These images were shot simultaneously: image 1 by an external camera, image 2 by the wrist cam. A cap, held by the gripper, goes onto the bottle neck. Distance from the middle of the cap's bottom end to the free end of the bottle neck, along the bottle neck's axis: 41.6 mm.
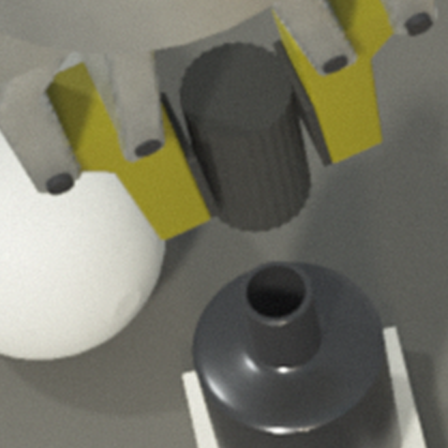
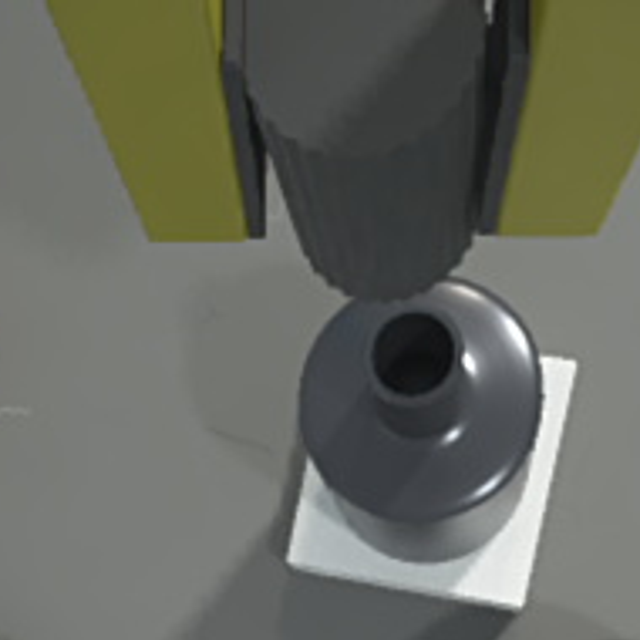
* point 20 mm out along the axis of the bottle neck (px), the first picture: (263, 239)
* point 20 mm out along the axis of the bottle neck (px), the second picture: (405, 301)
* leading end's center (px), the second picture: (387, 208)

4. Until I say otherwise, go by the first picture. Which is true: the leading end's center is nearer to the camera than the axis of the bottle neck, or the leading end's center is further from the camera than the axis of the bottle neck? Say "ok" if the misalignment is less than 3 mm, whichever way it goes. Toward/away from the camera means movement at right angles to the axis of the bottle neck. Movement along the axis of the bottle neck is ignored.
ok
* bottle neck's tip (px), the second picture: (412, 354)
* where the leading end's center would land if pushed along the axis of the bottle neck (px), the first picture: (283, 297)
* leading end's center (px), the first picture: (257, 185)
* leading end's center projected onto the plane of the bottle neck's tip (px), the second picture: (407, 340)
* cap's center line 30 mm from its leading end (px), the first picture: (237, 95)
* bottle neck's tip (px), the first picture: (276, 291)
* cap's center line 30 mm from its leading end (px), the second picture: (362, 41)
